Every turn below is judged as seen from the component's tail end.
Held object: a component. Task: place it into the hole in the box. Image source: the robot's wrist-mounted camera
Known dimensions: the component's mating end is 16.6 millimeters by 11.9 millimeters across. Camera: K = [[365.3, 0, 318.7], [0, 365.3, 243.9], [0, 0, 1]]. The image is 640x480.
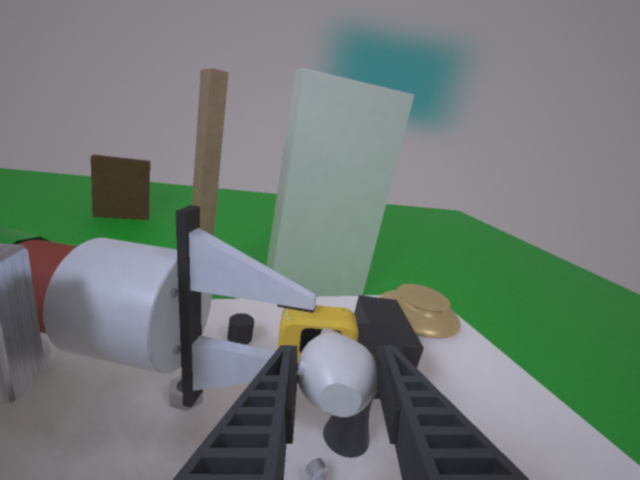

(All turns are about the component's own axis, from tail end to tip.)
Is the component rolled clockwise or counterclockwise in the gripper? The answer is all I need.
clockwise
